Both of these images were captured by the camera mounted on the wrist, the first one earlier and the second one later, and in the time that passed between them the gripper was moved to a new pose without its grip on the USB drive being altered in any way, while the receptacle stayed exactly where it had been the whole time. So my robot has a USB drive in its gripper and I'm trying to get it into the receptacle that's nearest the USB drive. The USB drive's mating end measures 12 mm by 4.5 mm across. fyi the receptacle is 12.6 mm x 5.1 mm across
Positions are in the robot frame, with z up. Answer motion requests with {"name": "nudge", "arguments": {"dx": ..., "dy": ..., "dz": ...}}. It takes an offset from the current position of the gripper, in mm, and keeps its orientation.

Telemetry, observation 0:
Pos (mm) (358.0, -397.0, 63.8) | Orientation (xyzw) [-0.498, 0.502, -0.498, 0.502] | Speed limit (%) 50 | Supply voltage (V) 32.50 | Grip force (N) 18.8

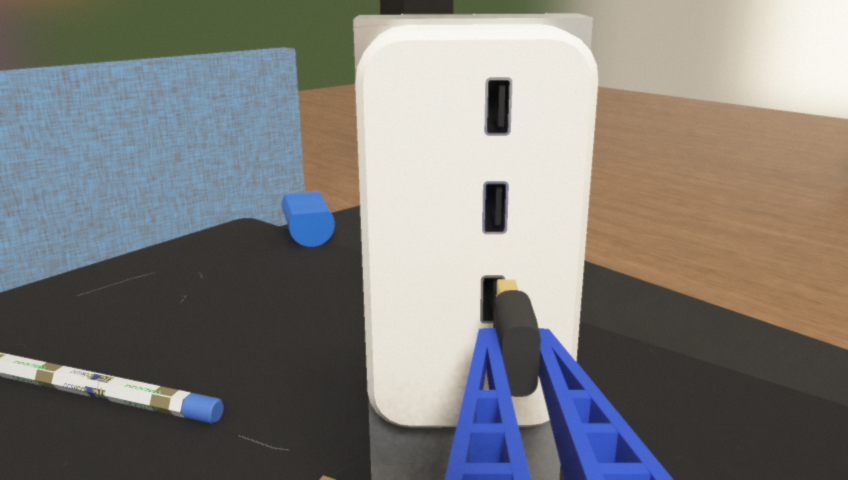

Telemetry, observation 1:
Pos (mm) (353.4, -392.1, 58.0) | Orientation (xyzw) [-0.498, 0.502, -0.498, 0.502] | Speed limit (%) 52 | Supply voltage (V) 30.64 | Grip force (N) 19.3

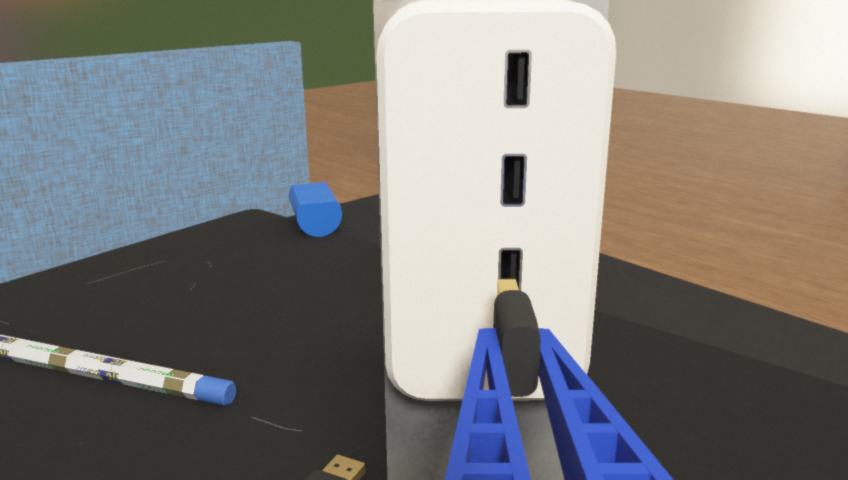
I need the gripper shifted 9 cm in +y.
{"name": "nudge", "arguments": {"dx": 0.0, "dy": 90.0, "dz": 0.0}}
